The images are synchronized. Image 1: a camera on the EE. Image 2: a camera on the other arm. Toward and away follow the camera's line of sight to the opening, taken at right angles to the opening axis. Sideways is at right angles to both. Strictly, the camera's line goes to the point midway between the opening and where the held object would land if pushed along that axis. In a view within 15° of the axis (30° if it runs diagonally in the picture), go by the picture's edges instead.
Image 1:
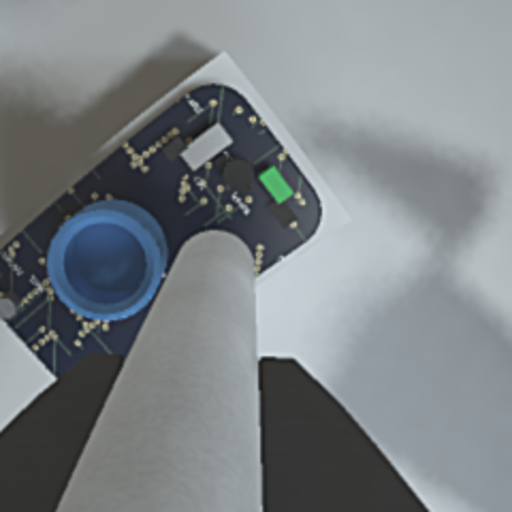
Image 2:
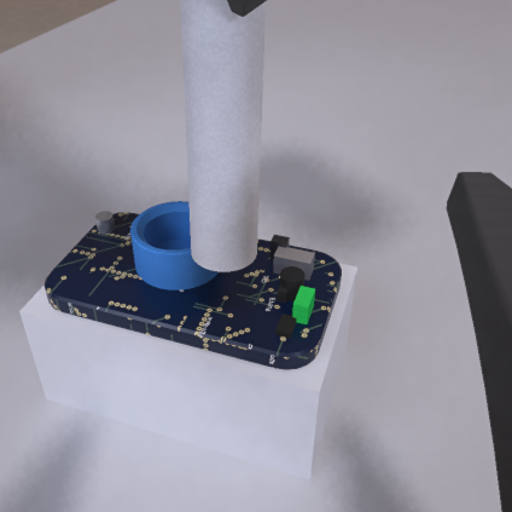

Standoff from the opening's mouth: 6.9 mm
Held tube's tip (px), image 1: [214, 269]
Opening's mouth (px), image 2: [176, 225]

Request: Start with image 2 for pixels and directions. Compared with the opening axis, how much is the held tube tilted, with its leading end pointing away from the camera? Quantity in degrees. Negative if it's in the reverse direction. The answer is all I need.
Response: -1.3
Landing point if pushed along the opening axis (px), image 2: [224, 271]
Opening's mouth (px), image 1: [103, 266]
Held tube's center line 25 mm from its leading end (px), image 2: [223, 165]

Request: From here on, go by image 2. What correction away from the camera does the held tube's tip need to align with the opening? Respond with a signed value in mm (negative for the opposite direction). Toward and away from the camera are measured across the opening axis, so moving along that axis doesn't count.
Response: +22.3

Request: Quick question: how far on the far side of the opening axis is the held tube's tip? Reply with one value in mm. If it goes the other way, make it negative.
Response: -22.3
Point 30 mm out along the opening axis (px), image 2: [168, 132]

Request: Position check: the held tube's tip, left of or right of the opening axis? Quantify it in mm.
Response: Right, 12.6 mm

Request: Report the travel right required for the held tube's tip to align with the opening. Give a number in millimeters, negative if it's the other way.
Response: -12.6
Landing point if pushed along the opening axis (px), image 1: [216, 262]
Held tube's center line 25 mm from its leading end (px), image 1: [208, 299]
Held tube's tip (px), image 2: [224, 251]
